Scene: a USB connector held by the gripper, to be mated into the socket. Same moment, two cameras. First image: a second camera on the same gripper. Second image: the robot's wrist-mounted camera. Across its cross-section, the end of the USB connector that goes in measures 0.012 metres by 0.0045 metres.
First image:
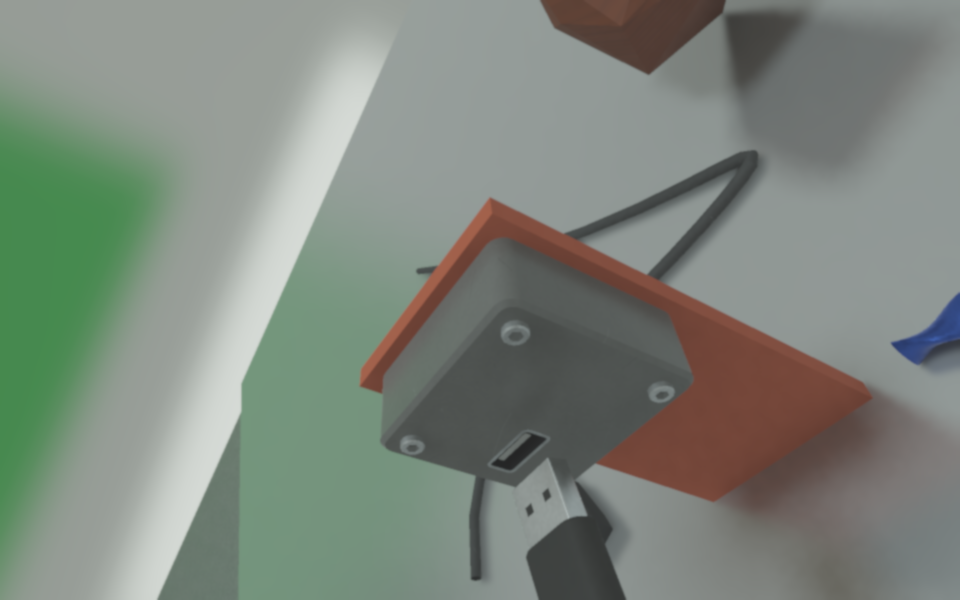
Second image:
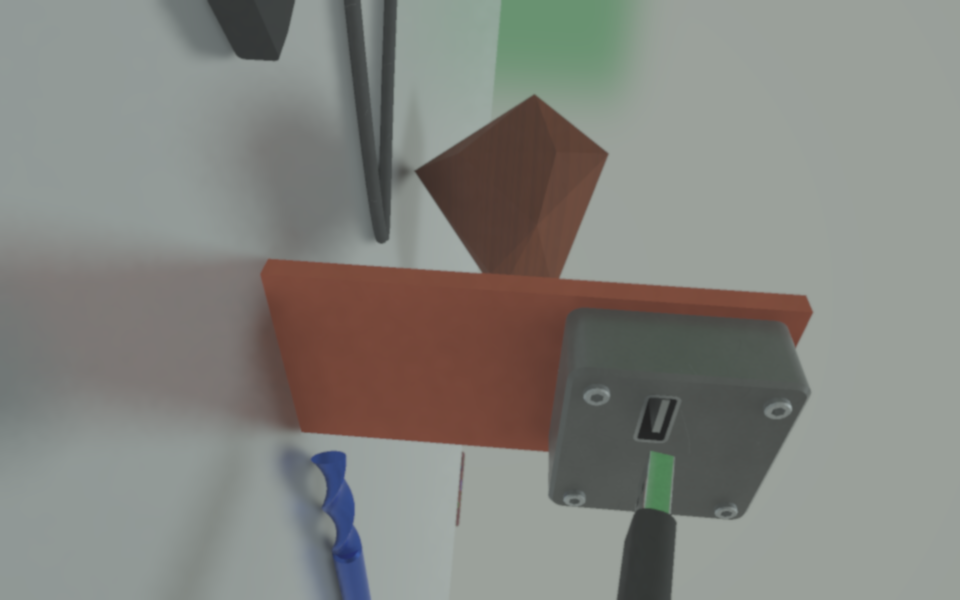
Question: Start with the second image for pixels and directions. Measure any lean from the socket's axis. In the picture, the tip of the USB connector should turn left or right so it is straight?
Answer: left
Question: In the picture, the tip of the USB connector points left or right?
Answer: right
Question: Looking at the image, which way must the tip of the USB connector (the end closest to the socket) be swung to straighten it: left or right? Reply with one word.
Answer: left
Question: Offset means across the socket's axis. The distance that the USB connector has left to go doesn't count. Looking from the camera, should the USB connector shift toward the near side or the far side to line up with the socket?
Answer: Near side
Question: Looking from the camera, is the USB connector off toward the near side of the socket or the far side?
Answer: Far side
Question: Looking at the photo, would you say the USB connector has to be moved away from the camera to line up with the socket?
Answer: No
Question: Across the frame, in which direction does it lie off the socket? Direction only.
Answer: left
